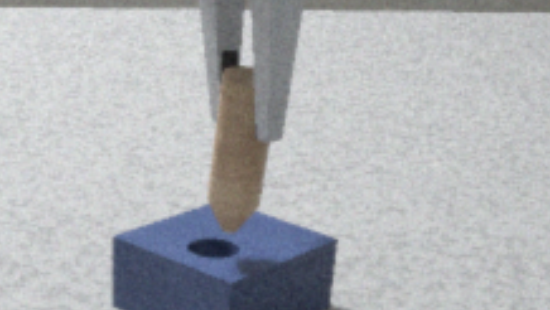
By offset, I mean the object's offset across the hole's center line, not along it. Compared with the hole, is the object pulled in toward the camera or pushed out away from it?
Pulled in
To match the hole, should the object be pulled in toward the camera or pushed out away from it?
Pushed out
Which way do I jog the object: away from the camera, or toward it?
away
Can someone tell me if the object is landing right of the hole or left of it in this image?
It's landing right of it.
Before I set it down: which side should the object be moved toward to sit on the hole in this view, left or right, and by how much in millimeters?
Left, 4.0 millimeters
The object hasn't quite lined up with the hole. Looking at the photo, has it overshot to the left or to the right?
It has overshot to the right.
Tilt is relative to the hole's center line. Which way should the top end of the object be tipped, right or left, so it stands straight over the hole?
It should be tipped left.
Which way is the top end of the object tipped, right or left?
It's tipped right.
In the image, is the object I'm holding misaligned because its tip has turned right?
No
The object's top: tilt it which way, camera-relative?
Away from the camera.
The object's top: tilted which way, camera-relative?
Toward the camera.
